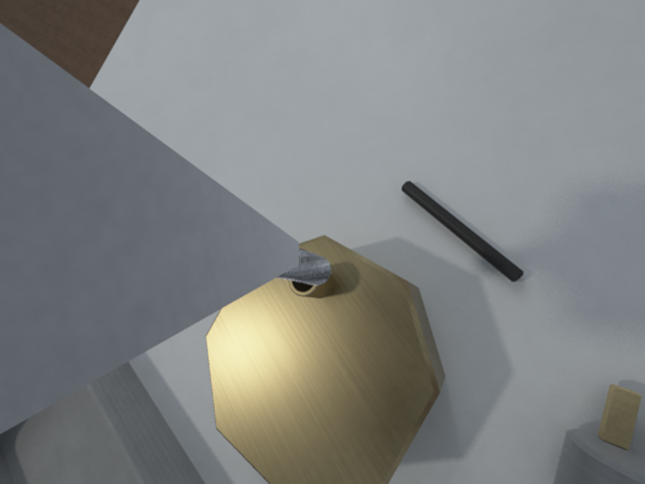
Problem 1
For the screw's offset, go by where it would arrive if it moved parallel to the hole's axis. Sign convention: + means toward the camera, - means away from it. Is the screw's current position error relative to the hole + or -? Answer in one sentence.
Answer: The error is +.

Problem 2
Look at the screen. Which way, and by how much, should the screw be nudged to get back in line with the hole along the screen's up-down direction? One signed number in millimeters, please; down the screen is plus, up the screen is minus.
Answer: +3.5 mm
